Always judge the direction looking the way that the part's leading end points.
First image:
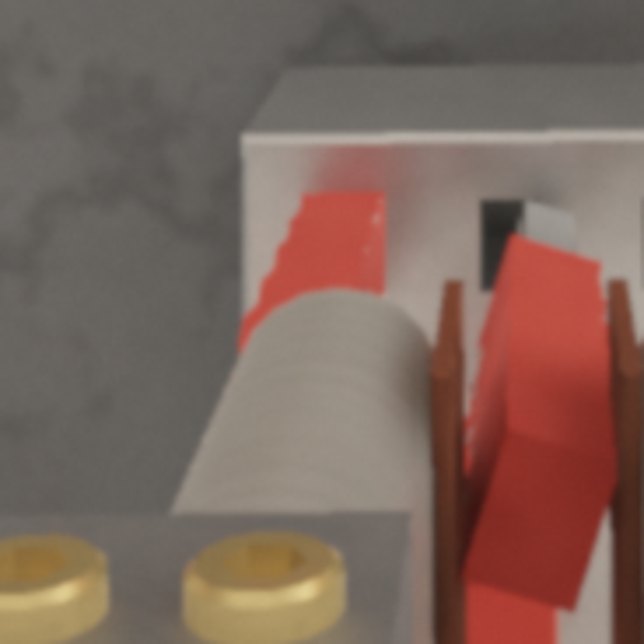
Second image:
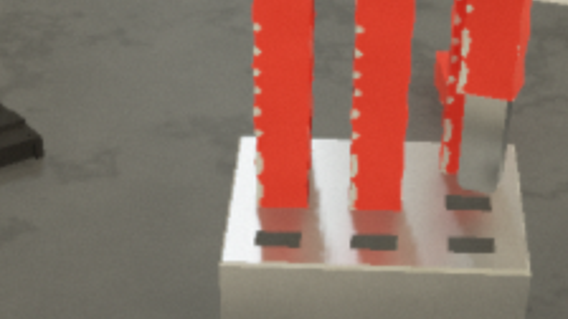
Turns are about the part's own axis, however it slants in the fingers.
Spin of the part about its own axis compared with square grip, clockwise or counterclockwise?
Clockwise
